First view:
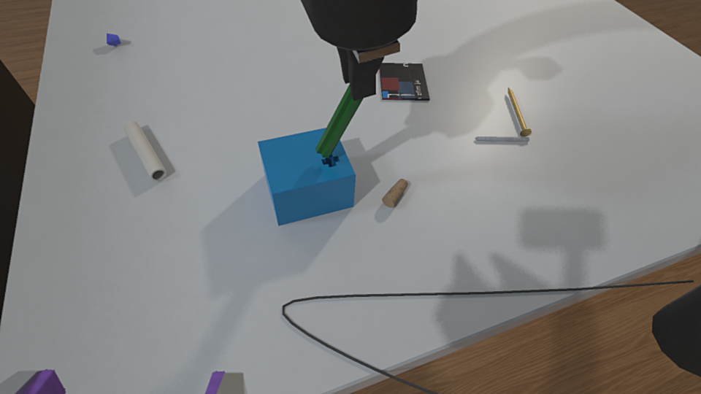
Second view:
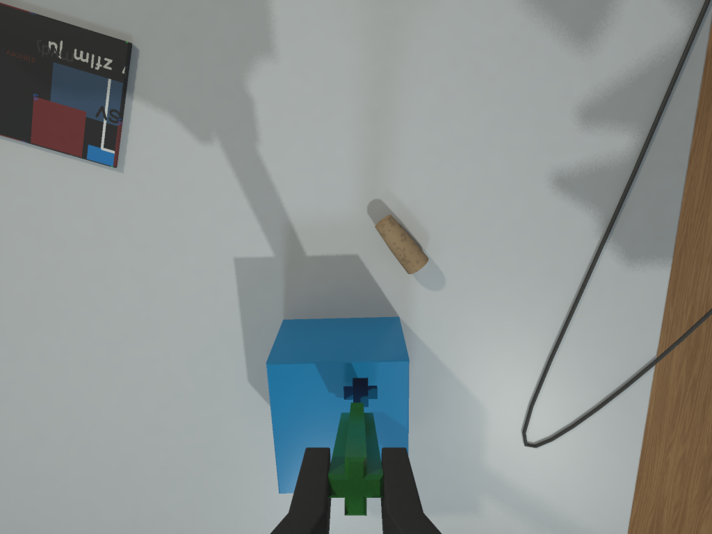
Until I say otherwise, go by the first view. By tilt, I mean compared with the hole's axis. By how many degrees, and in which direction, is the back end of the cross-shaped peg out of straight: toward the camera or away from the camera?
6.9°, away from the camera
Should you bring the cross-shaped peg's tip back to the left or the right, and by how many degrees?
The right, 24.4°
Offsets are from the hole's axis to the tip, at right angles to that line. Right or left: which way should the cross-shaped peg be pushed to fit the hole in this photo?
It should be pushed to the right.
